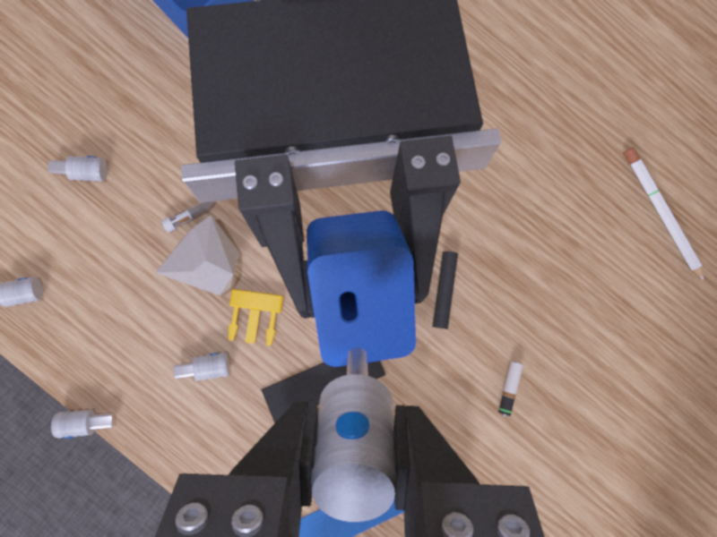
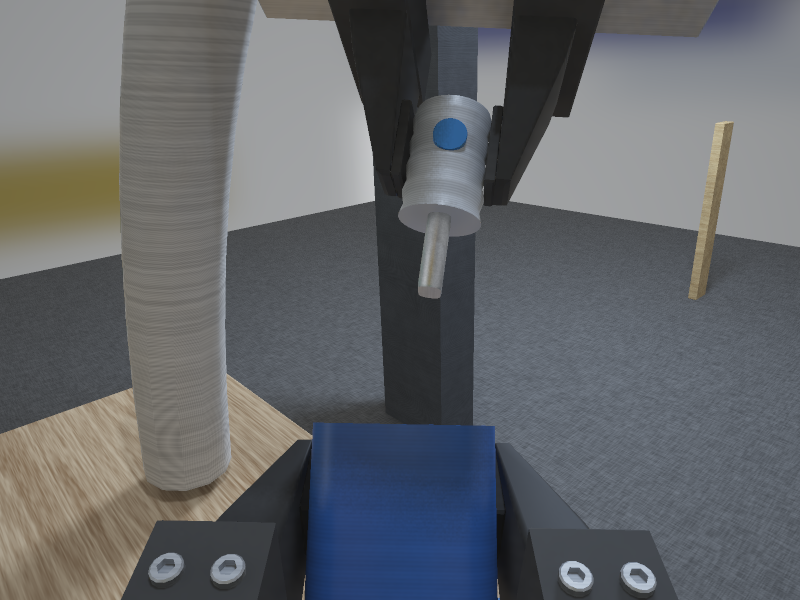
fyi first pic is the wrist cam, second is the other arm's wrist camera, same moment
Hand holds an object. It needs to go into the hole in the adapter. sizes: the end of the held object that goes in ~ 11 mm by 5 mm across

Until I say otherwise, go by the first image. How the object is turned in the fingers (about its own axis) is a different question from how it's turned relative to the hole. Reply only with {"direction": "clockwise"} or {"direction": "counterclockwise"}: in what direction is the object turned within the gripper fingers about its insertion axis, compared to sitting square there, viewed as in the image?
{"direction": "counterclockwise"}
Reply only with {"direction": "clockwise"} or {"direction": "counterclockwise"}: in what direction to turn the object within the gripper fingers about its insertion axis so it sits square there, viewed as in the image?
{"direction": "clockwise"}
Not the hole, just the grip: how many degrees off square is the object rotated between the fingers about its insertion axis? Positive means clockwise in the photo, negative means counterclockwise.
-4°
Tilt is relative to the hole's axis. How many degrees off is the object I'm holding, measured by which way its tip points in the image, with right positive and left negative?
7°
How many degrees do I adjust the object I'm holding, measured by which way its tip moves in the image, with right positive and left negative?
-7°
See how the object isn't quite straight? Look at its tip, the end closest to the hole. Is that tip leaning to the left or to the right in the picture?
Right
